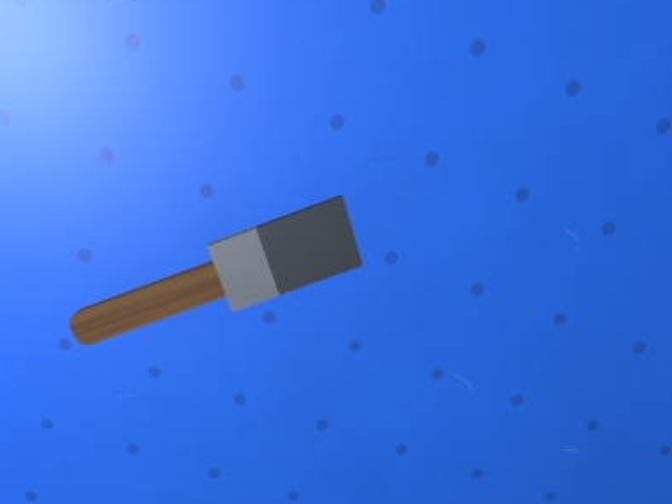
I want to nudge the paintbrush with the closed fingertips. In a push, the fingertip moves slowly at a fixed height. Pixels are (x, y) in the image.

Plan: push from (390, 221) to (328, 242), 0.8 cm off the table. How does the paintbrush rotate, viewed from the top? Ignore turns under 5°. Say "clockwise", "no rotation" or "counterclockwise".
no rotation
